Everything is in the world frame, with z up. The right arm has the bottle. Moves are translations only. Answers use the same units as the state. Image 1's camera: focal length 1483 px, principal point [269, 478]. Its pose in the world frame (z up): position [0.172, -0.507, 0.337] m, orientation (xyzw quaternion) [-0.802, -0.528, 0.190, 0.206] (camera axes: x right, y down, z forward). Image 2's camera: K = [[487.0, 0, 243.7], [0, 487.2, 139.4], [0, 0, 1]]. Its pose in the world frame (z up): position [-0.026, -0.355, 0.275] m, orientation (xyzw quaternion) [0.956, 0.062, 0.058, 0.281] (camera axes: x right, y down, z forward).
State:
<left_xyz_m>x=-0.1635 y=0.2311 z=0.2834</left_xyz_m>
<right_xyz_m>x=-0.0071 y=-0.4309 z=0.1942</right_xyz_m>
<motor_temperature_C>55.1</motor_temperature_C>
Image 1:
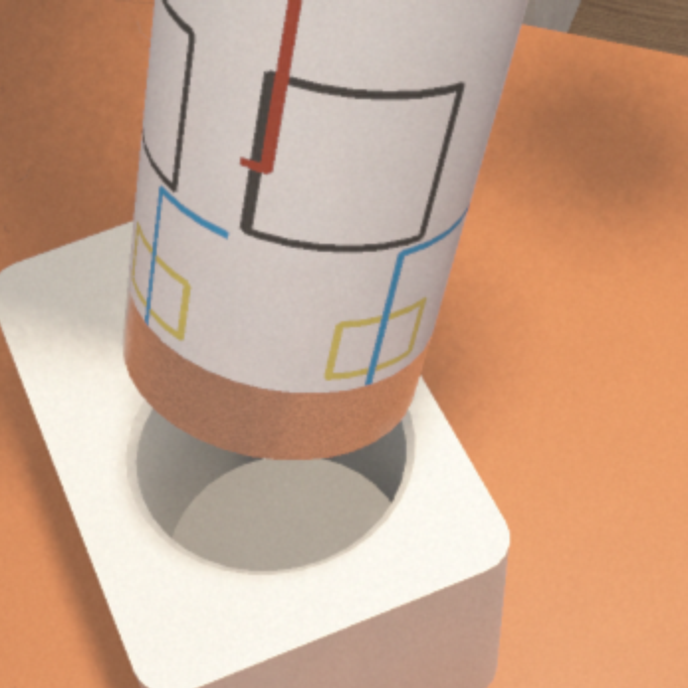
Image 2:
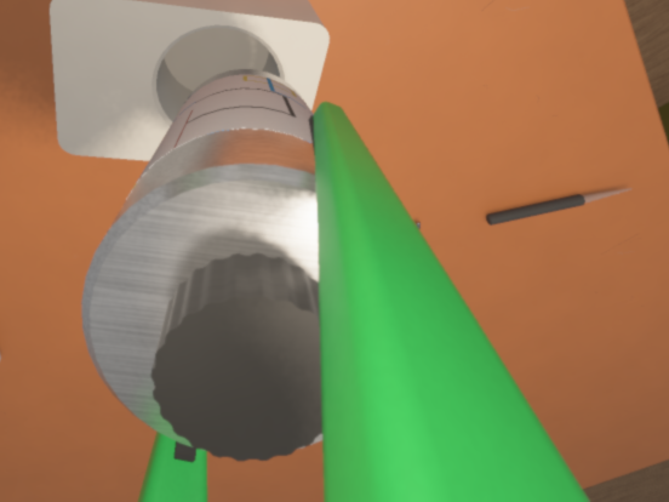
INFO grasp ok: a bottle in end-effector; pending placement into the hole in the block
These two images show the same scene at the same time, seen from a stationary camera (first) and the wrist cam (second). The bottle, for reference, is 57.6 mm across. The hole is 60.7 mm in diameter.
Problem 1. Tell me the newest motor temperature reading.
55.1 C

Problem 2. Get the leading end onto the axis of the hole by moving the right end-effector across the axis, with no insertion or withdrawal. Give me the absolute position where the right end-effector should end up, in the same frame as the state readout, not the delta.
x=-0.0164 y=-0.4312 z=0.1942

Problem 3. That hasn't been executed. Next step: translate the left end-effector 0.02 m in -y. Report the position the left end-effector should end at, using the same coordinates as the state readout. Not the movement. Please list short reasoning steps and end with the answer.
Now at x=-0.1635 y=0.2311 z=0.2834
Move by x=0.0000 y=-0.0200 z=0.0000
x: -0.1635 + 0.0000 = -0.1635
y: 0.2311 - 0.0200 = 0.2111
z: 0.2834 + 0.0000 = 0.2834
Answer: x=-0.1635 y=0.2111 z=0.2834
